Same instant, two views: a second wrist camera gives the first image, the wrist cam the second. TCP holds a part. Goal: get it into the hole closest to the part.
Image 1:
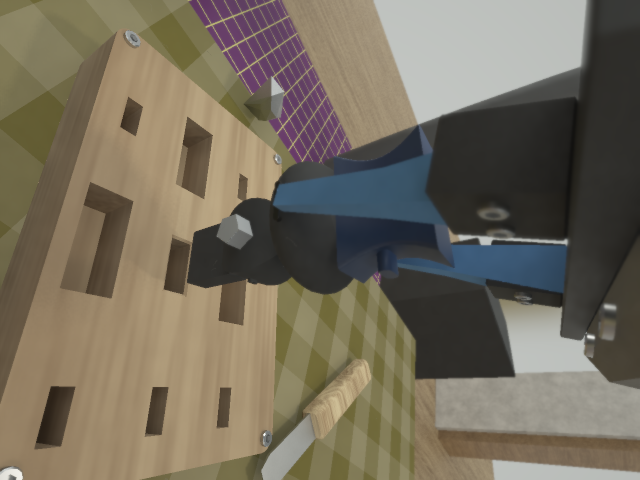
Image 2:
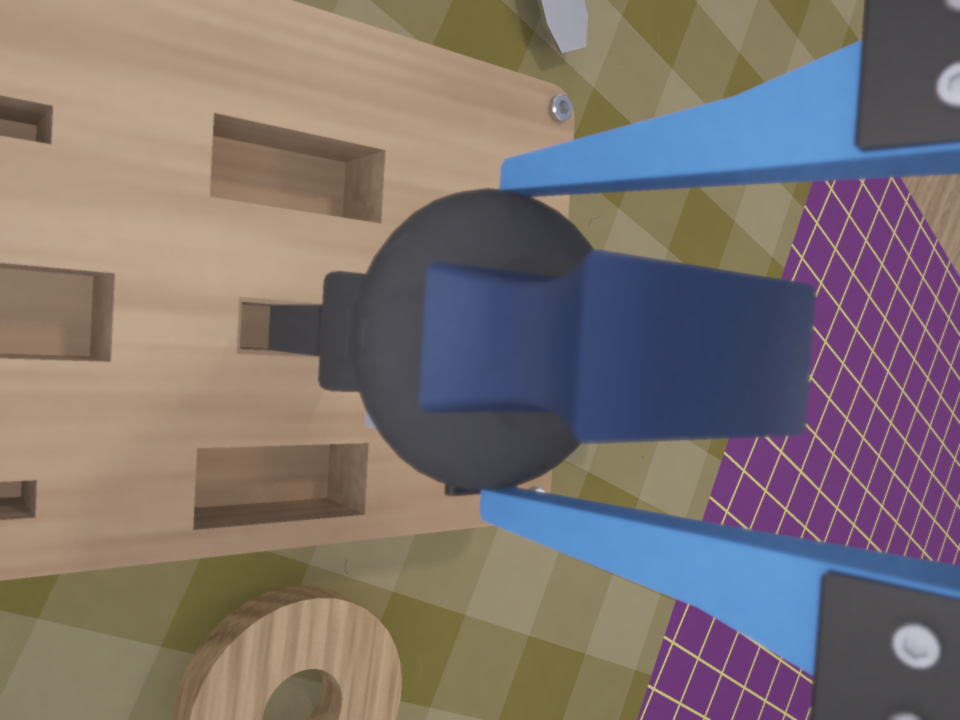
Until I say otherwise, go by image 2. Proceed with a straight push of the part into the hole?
Yes. It's lined up and straight, so slide it straight in.
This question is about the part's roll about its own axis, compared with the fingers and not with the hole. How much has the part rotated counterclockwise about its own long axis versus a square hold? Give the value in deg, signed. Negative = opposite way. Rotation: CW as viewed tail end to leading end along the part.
0
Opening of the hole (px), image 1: [179, 265]
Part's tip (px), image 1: [198, 260]
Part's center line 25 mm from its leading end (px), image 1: [248, 246]
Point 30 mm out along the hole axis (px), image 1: [235, 250]
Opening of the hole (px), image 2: [294, 328]
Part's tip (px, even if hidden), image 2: [319, 330]
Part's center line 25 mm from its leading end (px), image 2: [386, 334]
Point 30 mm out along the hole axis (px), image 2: [368, 333]
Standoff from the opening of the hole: 11.0 mm
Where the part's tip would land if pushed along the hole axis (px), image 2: [294, 328]
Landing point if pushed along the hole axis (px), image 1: [179, 265]
